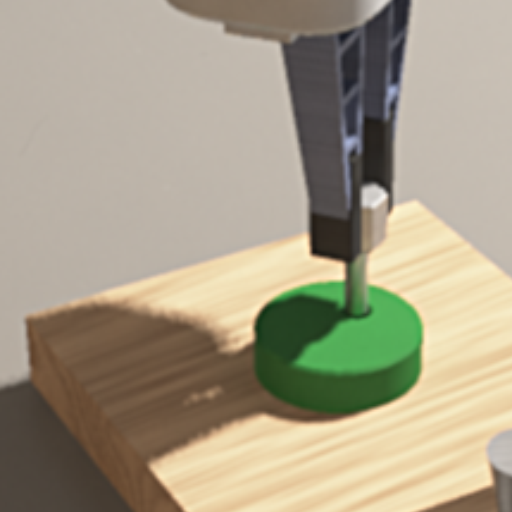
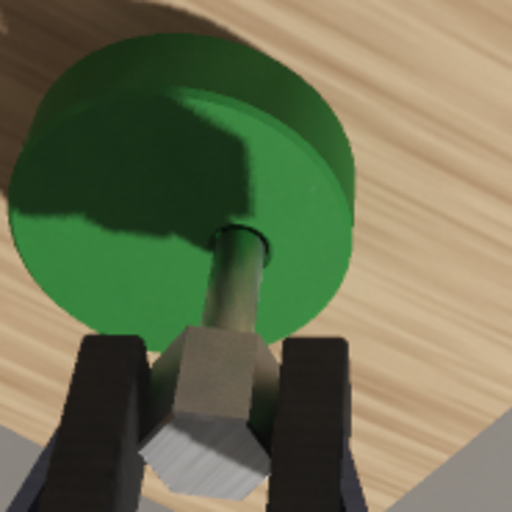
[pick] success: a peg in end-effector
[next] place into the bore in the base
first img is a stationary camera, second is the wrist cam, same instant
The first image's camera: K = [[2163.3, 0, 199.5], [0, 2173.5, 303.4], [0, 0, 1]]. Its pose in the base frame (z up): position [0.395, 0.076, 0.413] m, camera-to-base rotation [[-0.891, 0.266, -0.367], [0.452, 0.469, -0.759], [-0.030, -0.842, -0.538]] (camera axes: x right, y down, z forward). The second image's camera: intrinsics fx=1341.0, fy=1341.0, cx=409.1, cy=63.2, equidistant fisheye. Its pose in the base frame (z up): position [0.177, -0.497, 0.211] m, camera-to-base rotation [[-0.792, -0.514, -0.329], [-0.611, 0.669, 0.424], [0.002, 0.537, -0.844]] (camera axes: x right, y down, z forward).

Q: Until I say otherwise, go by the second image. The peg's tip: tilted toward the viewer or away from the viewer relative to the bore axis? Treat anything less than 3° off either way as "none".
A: none
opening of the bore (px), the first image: [356, 310]
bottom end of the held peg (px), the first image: [355, 309]
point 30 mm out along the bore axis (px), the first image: [357, 222]
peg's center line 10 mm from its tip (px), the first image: [356, 280]
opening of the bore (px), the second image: [239, 249]
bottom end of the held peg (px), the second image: [239, 248]
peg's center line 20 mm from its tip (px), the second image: [224, 348]
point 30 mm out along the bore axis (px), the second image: [217, 404]
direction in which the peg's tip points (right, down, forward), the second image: [0.00, -0.54, 0.84]
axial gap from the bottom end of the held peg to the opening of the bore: 0.2 mm
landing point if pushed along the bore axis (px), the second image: [239, 248]
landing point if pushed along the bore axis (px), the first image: [355, 310]
